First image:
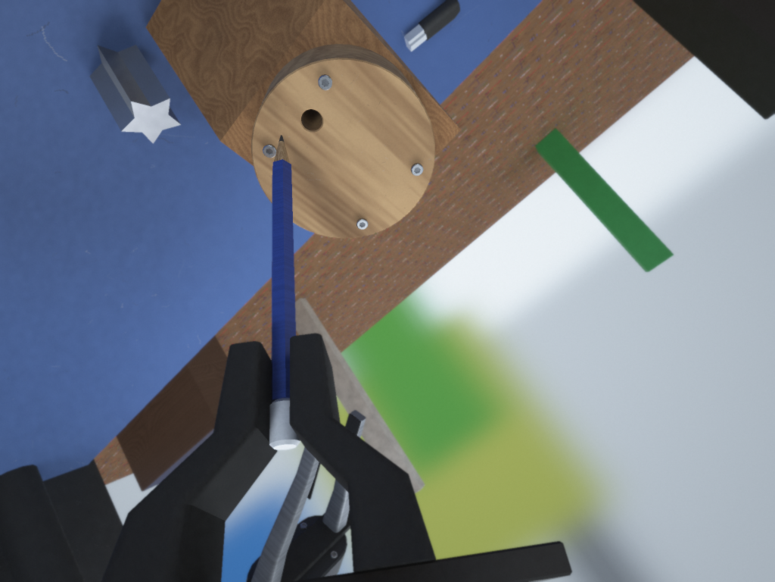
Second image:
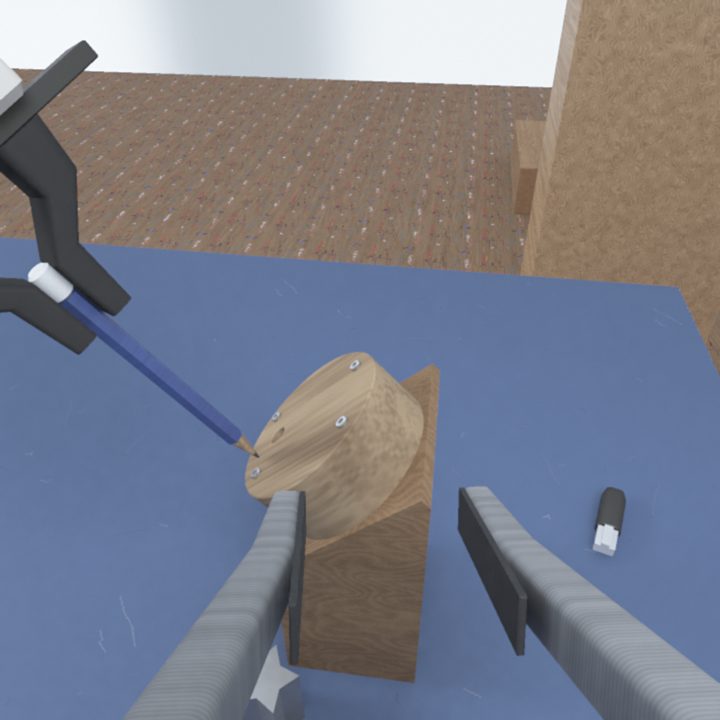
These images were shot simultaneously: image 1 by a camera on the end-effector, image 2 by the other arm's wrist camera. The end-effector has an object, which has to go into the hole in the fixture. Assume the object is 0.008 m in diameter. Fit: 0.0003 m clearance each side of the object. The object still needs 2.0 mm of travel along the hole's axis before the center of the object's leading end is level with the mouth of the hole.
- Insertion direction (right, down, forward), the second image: [0.67, 0.64, 0.37]
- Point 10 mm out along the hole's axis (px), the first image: (311, 128)
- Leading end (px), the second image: (258, 457)
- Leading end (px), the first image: (281, 135)

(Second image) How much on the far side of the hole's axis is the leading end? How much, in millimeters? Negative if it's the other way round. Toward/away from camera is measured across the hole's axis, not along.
-5.0
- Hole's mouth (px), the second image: (277, 435)
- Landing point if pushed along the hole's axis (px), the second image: (262, 459)

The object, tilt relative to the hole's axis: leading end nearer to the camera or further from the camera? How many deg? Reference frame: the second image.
20.8° further

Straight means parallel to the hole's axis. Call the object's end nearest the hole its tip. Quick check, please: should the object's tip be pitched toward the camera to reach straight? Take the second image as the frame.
Yes
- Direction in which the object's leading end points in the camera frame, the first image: [-0.13, -0.85, 0.51]
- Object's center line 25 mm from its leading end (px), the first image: (281, 179)
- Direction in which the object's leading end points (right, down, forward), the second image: [0.46, 0.59, 0.67]
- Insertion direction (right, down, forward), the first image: [-0.11, -0.61, 0.78]
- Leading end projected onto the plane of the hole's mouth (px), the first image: (281, 134)
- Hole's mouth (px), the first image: (311, 120)

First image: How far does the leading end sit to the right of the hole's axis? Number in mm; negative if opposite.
-10.8

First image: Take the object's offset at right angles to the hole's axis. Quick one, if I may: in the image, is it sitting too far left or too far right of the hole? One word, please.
left

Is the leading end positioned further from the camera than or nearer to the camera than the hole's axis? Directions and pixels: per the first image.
Further

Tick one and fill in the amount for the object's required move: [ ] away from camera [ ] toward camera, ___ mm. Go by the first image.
Toward camera, 8.6 mm
